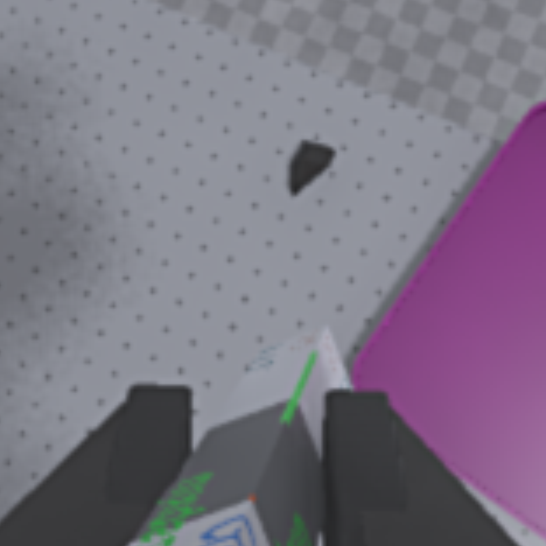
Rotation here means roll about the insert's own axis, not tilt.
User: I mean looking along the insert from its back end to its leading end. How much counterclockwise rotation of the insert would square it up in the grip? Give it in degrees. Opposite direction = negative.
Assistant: -23
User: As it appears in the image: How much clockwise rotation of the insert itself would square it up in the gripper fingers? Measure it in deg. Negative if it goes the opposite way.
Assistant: 23
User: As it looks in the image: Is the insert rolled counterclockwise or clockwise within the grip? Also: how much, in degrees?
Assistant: 23° counterclockwise
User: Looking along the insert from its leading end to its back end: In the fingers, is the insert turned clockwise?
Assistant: yes
